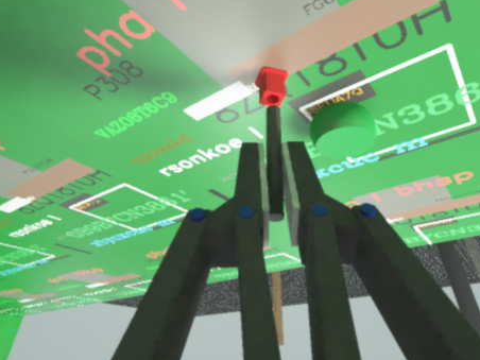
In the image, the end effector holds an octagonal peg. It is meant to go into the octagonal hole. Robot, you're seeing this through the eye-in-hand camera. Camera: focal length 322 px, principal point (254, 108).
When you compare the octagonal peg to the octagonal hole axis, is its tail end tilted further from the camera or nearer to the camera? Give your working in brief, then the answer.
Tip at (273, 109)
50 mm back along its center line: (274, 204)
If it were straight, that would be at (278, 208)
The difference has a component of 3.1 px nearer to the camera
At about 1.03 px/mm, that's 3.1 / 1.03 = 3.0 mm
Its tail end leans asin(3.0 / 50) = 3° that way, so its tip points further from the camera
Final answer: Nearer
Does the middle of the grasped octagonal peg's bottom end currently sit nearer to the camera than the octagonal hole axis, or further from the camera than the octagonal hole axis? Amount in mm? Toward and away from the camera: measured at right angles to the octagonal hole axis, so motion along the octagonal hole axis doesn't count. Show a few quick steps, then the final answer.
Tip at (273, 109), octagonal hole at (272, 99)
Gap along the axis ≈ 6.3 mm
Pushed straight in, it lands at (272, 100)
Its miss has a component of 0.8 px further from the camera
Scale that way ≈ 1.3 px/mm
Offset = 0.8 / 1.3 = 0.6 mm
Final answer: Further, 0.6 mm
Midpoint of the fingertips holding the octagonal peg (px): (272, 159)
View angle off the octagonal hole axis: 49°
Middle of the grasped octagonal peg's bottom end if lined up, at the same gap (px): (272, 109)
